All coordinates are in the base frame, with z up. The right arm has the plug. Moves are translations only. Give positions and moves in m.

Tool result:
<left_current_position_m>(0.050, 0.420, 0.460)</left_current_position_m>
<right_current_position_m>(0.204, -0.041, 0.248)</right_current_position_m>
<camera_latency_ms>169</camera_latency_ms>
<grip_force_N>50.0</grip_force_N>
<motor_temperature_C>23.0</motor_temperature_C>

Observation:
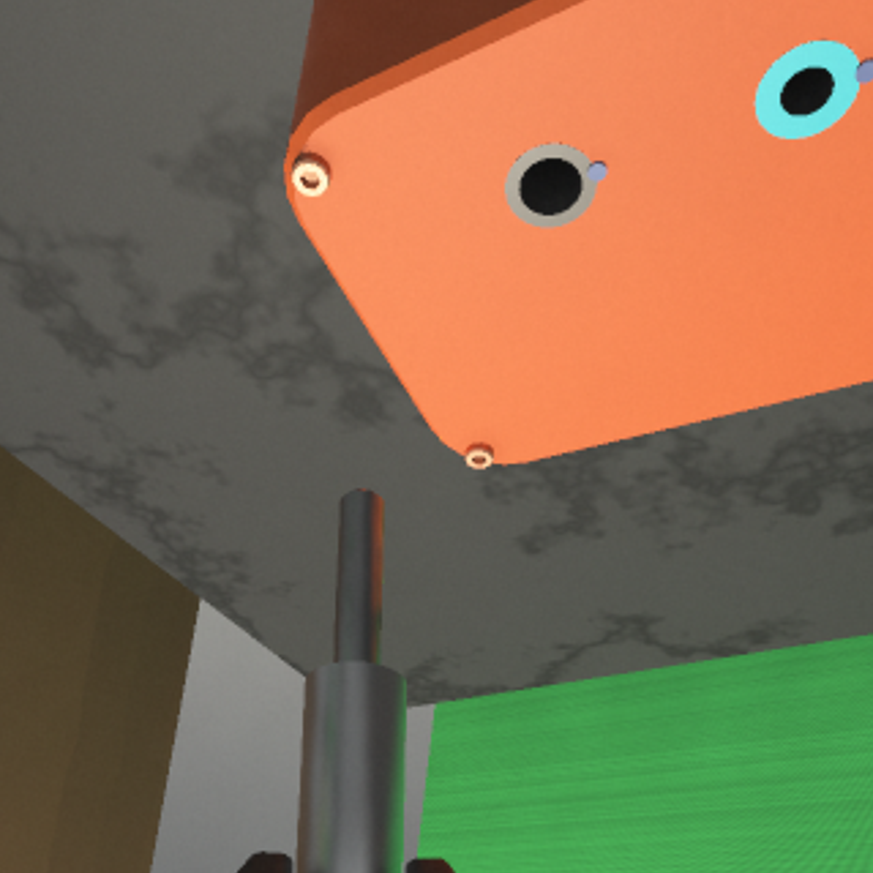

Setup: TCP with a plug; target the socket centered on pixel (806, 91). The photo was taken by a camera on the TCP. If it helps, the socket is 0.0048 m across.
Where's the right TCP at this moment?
(0.204, -0.041, 0.248)
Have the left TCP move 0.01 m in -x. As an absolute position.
(0.040, 0.420, 0.460)
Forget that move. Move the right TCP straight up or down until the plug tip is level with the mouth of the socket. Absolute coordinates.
(0.204, -0.041, 0.200)
